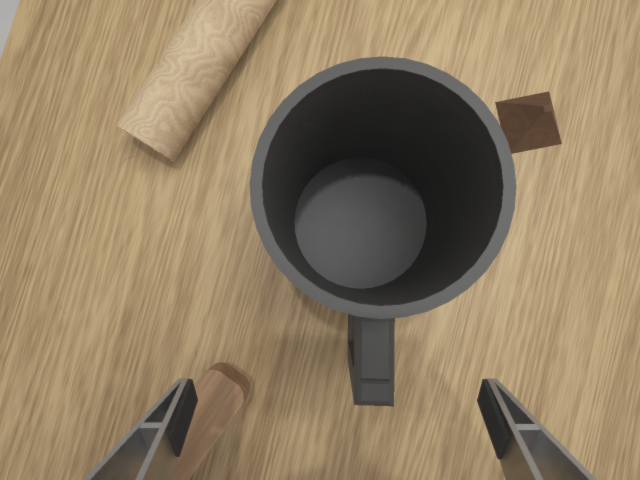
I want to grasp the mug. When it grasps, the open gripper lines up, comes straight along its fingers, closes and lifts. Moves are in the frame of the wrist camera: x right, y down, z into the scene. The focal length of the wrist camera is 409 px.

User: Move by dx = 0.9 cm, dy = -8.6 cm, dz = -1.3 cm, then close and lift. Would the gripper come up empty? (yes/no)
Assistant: yes

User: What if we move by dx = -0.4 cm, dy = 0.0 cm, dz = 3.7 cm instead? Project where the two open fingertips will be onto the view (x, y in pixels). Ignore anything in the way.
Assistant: (215, 353) and (430, 353)

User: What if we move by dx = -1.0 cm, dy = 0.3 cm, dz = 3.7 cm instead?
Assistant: (198, 362) and (413, 362)

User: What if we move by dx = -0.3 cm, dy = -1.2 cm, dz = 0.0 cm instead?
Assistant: (184, 346) and (468, 346)
